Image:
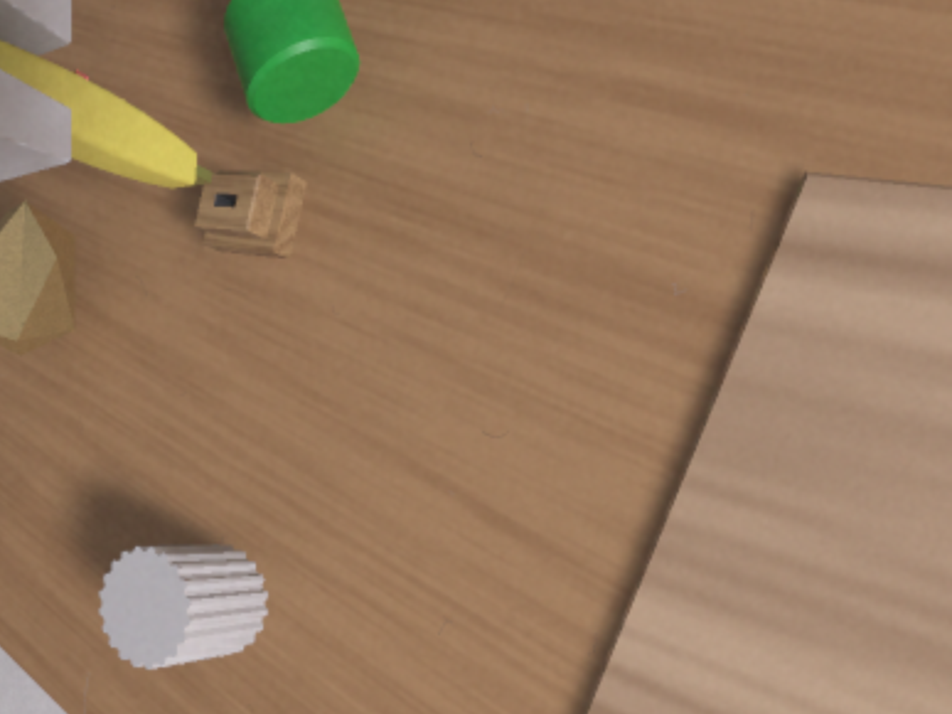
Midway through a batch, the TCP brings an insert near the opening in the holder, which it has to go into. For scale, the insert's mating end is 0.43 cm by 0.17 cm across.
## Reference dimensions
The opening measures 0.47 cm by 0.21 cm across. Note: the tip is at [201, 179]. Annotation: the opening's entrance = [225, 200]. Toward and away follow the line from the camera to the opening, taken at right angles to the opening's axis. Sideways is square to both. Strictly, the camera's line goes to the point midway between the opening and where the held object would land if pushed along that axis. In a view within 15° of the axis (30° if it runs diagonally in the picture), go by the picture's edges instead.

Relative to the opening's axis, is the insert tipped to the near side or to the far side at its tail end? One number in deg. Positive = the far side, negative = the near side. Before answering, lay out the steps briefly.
If it were straight, the insert would be seen about 43° from end-on
It's seen about 42° from end-on
Its tail end leans 43 - 42 = 1° to the near side, so its tip points to the far side
Final answer: -1
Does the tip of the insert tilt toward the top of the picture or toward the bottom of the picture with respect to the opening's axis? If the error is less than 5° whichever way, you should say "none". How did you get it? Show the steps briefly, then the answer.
Tip at [201, 179]
20 mm back along its center line: [117, 138]
If it were straight, that would be at [116, 136]
The difference has a component of 1.9 px toward the bottom of the picture
At about 7.36 px/mm, that's 1.9 / 7.36 = 0.3 mm
Its tail end leans asin(0.3 / 20) = 1° that way, so its tip points toward the top of the picture
Final answer: none
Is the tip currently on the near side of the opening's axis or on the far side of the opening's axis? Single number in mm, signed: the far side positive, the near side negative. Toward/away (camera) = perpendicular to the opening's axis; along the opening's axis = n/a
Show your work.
Tip at [201, 179], opening at [225, 200]
Gap along the axis ≈ 11.2 mm
Pushed straight in, it lands at [241, 199]
Its miss has a component of 14.4 px to the near side
Scale that way ≈ 4.43 px/mm
Offset = 14.4 / 4.43 = 3.3 mm
Final answer: -3.3
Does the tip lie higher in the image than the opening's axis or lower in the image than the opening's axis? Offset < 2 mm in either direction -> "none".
none
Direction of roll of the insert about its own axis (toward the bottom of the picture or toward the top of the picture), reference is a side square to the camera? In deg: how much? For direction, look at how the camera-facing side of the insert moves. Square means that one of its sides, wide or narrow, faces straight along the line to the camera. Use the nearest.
Unclear from this view: probably between 48° up and 17° up. A closer look or another angle would help.
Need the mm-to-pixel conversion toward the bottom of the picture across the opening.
6.1
